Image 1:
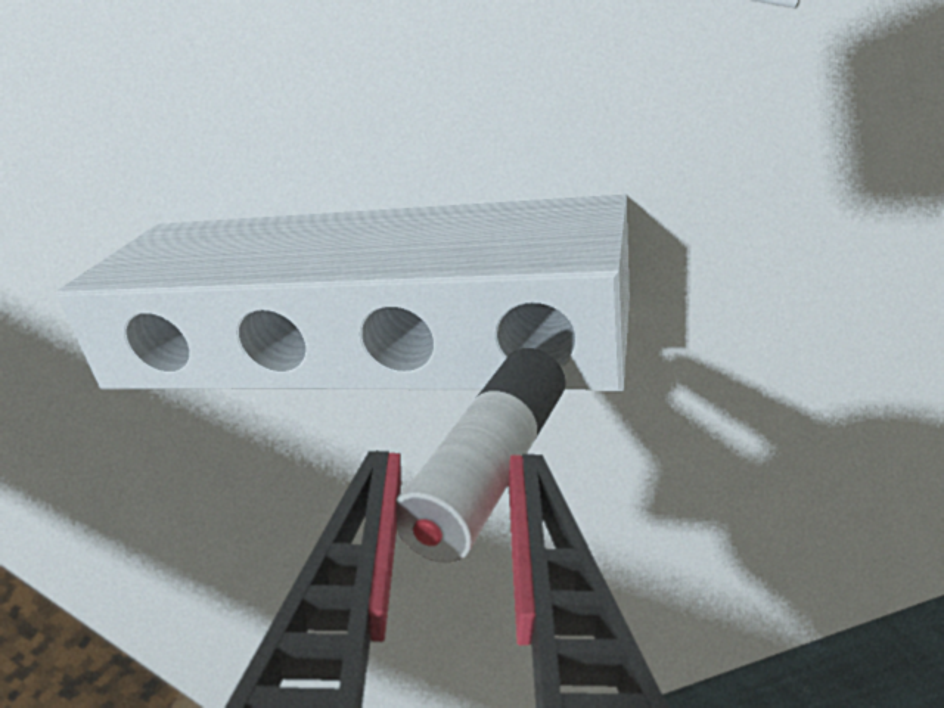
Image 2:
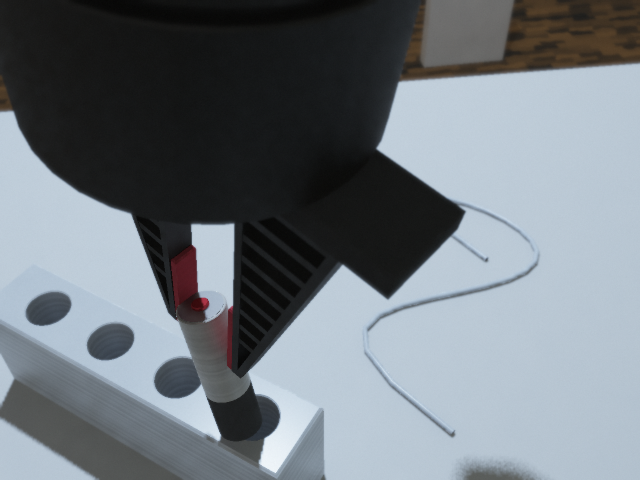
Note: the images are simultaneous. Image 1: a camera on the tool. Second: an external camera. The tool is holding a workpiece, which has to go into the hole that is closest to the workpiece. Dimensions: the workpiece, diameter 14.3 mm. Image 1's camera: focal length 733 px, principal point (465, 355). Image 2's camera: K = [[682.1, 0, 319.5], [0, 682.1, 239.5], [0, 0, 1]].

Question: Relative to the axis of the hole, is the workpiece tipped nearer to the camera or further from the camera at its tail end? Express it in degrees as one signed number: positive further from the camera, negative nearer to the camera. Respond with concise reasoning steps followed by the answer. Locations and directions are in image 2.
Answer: Tip at (240, 423)
50 mm back along its center line: (200, 306)
If it were straight, that would be at (223, 323)
The difference has a component of 23.9 px further from the camera
At about 2.79 px/mm, that's 23.9 / 2.79 = 8.6 mm
Its tail end leans asin(8.6 / 50) = 10° that way, so its tip points nearer to the camera
Answer: 10
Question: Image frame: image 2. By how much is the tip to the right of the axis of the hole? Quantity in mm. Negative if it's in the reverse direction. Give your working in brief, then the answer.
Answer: Tip at (240, 423), hole at (254, 416)
Gap along the axis ≈ 4.9 mm
Pushed straight in, it lands at (242, 431)
Its miss has a component of 14.2 px to the left
Scale that way ≈ 3.1 px/mm
Offset = 14.2 / 3.1 = 4.6 mm
Answer: -4.6
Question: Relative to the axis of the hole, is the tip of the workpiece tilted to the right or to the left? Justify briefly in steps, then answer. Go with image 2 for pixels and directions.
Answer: Tip at (240, 423)
50 mm back along its center line: (200, 306)
If it were straight, that would be at (223, 323)
The difference has a component of 20.9 px to the left
At about 3.73 px/mm, that's 20.9 / 3.73 = 5.6 mm
Its tail end leans asin(5.6 / 50) = 6° that way, so its tip points to the right
Answer: Right
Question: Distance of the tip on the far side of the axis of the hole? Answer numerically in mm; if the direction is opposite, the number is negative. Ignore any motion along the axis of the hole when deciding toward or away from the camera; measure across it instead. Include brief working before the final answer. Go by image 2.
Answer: Image 2: tip at (240, 423), hole at (254, 416)
Image 1: tip at (534, 376), hole at (535, 338)
Let g be the gap along the axis, d the offset away from image 2's camera, and s the offset to the right in image 2
s ≈ -4.6 mm
In image 2 it looks -1.4 mm out along the axis: 0.53 g + 0.85 d + 0.02 s = -1.4
In image 1 it looks 7.9 mm out along the axis: 0.52 g - 0.42 d - 0.74 s = 7.9
Solving: g = 4.9 mm, d = -4.6 mm
Answer: -4.6
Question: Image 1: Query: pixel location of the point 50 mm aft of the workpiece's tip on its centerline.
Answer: (429, 530)
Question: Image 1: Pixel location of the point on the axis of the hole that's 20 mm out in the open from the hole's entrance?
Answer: (521, 391)
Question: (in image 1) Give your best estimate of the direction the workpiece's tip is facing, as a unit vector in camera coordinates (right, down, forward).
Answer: [0.41, -0.47, 0.78]
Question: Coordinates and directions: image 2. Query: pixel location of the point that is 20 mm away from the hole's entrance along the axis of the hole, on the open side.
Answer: (249, 381)
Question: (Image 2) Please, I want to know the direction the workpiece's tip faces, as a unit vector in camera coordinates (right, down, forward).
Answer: [0.15, 0.81, 0.57]
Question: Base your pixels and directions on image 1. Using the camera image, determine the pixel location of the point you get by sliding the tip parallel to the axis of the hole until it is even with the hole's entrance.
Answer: (537, 364)
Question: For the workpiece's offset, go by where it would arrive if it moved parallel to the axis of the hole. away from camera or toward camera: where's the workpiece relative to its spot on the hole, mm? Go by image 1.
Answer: away from camera, 6.3 mm
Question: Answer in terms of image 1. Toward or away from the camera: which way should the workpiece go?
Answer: Toward the camera
